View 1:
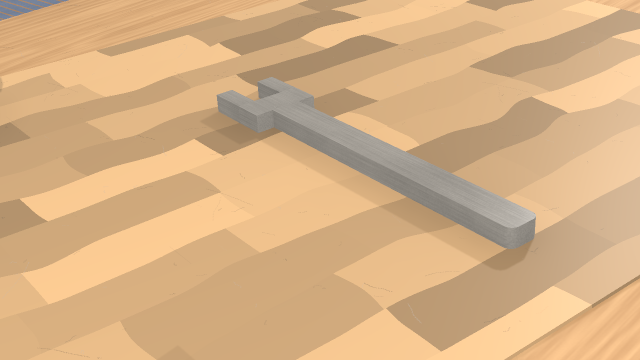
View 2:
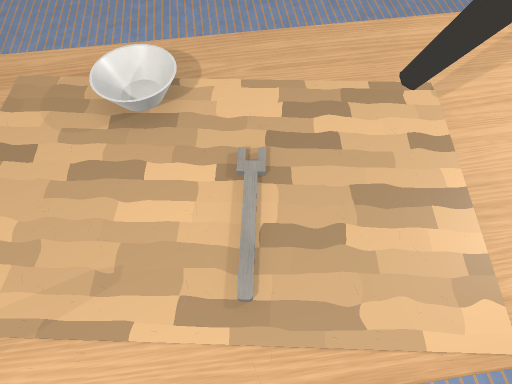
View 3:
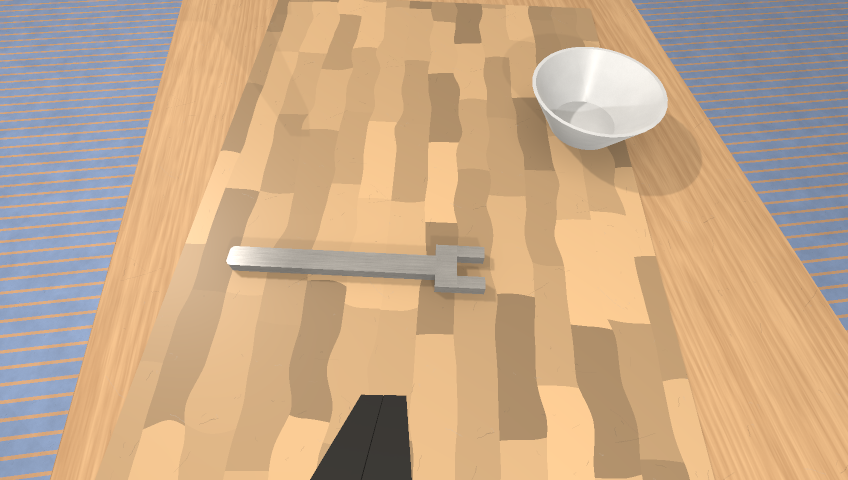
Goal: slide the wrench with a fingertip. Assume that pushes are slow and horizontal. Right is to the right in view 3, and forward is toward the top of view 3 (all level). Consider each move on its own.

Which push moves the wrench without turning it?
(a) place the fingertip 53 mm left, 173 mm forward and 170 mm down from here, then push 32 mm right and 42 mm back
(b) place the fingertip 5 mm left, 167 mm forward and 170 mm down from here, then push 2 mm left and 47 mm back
(a)
